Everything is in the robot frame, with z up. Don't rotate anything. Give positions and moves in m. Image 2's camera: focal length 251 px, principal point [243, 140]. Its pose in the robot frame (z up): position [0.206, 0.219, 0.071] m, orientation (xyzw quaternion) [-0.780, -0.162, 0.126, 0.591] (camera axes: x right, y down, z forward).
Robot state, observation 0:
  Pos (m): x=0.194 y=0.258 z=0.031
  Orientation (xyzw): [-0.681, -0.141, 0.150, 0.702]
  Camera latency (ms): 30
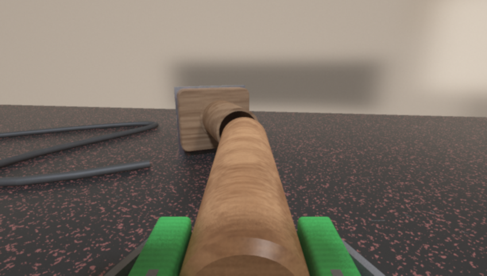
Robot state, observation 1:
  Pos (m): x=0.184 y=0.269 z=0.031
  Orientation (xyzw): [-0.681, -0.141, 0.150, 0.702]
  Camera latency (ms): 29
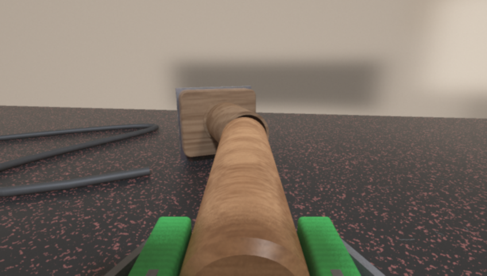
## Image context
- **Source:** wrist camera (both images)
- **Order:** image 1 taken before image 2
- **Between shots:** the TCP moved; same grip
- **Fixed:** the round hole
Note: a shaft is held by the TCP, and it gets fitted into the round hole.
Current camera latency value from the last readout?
29 ms
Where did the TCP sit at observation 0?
x=0.194 y=0.258 z=0.031
